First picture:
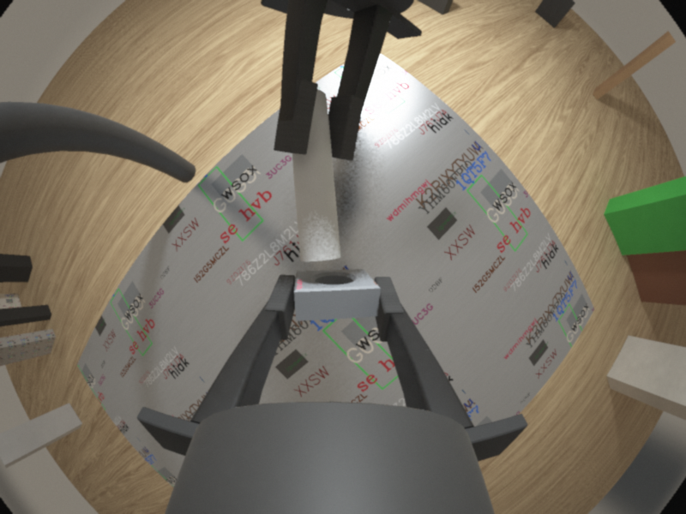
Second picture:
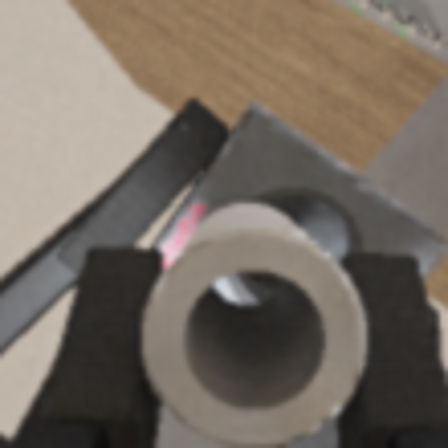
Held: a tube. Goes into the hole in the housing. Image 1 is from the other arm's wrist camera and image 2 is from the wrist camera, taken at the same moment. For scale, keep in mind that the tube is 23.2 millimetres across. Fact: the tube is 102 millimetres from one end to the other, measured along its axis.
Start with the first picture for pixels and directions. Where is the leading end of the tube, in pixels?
(320, 258)
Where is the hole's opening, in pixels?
(333, 277)
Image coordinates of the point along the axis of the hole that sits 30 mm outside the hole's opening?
(333, 228)
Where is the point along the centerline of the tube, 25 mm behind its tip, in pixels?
(316, 215)
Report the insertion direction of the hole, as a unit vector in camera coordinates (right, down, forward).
[0.00, 0.98, 0.21]
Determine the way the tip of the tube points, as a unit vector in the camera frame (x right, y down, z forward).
[0.09, 0.99, 0.09]
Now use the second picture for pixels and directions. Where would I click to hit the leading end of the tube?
(247, 265)
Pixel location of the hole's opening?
(293, 256)
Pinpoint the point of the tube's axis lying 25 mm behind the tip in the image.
(248, 276)
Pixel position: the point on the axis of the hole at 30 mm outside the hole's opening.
(298, 293)
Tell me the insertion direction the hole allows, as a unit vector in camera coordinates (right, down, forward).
[0.00, -0.14, 0.99]
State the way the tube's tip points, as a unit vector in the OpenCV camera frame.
[-0.01, 0.01, 1.00]
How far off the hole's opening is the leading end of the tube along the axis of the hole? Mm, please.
13 mm
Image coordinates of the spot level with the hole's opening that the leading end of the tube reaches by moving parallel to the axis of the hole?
(248, 251)
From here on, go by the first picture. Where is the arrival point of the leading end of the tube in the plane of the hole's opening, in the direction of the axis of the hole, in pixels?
(321, 280)
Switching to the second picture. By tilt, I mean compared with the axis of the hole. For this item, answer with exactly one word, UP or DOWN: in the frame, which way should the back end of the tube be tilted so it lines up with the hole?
DOWN
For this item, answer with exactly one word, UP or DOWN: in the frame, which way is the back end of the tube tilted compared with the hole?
UP
